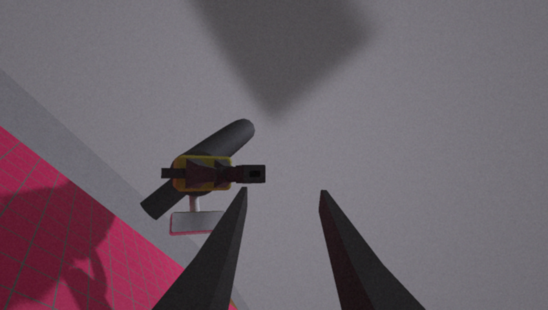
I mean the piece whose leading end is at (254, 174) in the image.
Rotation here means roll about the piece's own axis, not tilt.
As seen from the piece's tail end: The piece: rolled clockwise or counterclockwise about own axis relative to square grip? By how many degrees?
Clockwise, 1°
